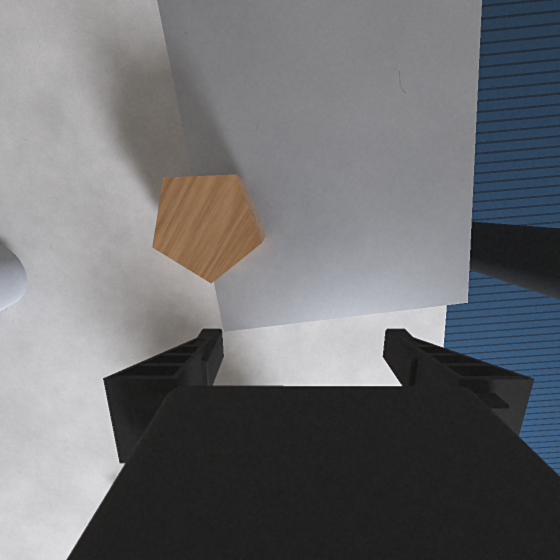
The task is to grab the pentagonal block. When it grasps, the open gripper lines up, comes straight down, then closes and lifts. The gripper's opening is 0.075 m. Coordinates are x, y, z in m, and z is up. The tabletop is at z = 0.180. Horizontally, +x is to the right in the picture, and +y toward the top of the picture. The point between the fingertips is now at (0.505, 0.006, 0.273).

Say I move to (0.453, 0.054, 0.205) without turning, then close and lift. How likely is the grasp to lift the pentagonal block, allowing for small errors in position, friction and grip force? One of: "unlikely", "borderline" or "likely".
borderline
